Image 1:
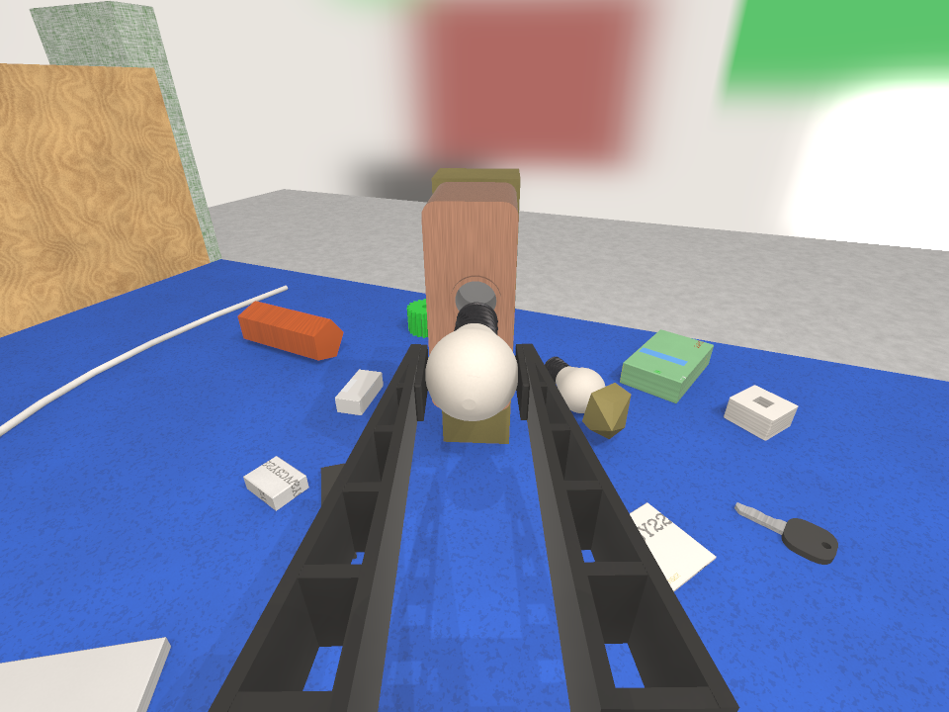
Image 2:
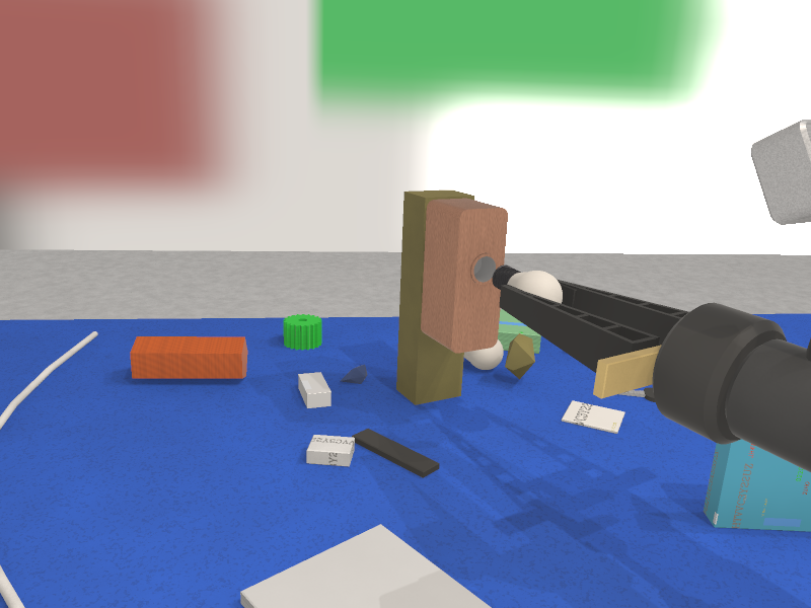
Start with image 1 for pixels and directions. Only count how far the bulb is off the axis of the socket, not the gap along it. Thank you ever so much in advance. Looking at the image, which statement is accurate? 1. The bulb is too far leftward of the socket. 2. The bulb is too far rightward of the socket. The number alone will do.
2
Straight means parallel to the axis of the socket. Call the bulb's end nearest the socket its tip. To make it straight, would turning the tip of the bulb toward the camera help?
No
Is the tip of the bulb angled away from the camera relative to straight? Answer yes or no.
no
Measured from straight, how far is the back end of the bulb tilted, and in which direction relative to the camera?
5°, away from the camera
